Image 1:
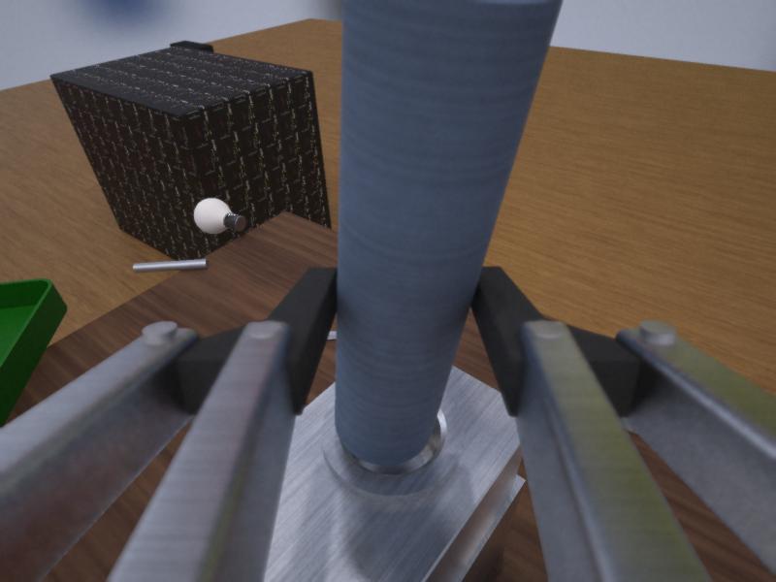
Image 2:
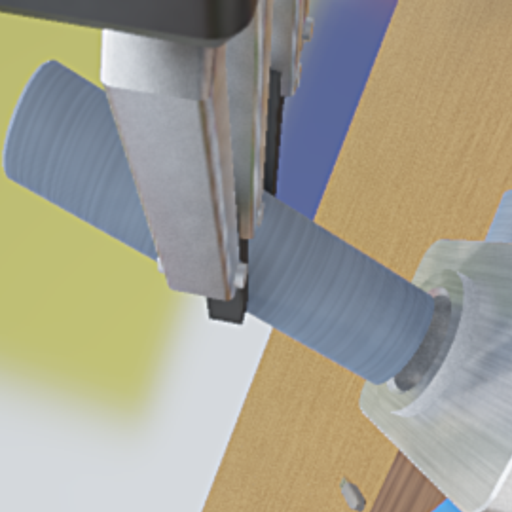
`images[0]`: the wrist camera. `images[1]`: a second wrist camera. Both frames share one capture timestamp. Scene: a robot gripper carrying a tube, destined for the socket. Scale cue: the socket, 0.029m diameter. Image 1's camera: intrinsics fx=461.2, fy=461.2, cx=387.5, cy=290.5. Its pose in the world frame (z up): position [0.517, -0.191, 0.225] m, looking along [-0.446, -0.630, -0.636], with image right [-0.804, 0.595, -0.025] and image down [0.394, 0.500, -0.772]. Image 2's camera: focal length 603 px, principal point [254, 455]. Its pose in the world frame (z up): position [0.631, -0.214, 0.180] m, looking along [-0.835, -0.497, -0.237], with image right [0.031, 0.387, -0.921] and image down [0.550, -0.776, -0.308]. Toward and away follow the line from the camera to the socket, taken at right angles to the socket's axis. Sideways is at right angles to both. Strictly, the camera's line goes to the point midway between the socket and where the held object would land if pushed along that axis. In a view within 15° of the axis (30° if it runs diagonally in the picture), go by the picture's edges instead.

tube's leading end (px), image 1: [384, 417]
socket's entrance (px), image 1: [392, 426]
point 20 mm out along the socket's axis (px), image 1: [391, 383]
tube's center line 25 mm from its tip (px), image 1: [392, 364]
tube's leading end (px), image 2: [399, 339]
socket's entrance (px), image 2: [416, 341]
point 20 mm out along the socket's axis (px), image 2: [354, 316]
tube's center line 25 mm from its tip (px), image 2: [325, 295]
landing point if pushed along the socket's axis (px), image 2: [417, 346]
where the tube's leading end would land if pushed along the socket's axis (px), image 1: [384, 429]
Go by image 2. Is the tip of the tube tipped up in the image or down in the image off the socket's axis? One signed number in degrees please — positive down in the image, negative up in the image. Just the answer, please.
+8
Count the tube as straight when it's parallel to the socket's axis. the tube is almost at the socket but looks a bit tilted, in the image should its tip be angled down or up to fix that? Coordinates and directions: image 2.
its tip should be angled up.
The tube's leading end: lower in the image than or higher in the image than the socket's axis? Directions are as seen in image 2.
lower
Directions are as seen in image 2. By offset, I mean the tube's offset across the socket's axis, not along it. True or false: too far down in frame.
True
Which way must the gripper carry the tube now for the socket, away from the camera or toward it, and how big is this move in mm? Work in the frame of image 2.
Away from the camera, 2.3 mm.
